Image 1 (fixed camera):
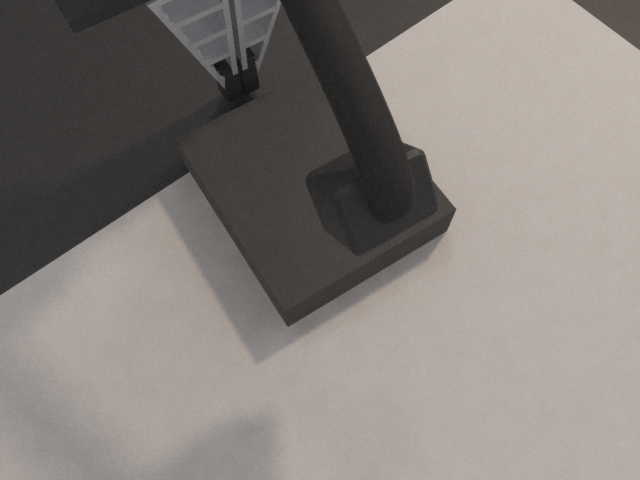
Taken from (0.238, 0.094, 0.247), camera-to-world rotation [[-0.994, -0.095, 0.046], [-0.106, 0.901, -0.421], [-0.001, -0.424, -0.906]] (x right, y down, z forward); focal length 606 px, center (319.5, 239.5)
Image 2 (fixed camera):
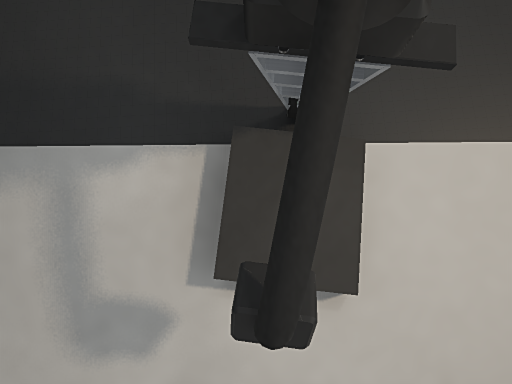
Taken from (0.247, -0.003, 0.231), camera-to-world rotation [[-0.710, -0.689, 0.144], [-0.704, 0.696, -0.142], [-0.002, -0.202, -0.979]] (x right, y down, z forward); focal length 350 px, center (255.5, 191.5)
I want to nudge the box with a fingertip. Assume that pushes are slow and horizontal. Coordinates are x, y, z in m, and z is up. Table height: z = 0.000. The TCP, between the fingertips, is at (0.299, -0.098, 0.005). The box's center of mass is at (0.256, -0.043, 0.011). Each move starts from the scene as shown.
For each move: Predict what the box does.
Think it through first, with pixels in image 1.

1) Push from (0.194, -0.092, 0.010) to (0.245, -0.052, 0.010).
Center of mass: (311, 185)
Path: (452, 108) to (339, 170)
The line of the push goes through the center of mass.
That leaves almost no lever to turn it.
Answer: It slides along with almost no turn.

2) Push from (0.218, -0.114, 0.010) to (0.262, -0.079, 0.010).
Center of mass: (311, 185)
Path: (405, 68) to (307, 118)
Looking along the push, its line passes 0.032 m right of the center of mass.
Pushing on the right turns it counterclockwise.
Answer: It slides, and turns counterclockwise by about 20° (seen from above).

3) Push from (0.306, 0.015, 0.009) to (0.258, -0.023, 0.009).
Center of mass: (311, 185)
Path: (178, 296) to (303, 225)
Looking along the push, its line passes 0.015 m right of the center of mass.
Pushing on the right turns it counterclockwise.
Answer: It slides, and turns counterclockwise by about 10° (seen from above).

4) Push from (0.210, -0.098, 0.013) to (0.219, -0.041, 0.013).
Center of mass: (311, 185)
Path: (419, 92) to (395, 192)
Looking along the push, its line passes 0.037 m left of the center of mass.
Pushing on the left turns it clockwise.
Answer: It slides, and turns clockwise by about 20° (seen from above).

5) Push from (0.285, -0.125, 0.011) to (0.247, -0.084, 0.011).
Center of mass: (311, 185)
Path: (274, 39) to (340, 111)
Looking along the push, its line passes 0.034 m left of the center of mass.
Pushing on the left turns it clockwise.
Answer: It slides, and turns clockwise by about 10° (seen from above).
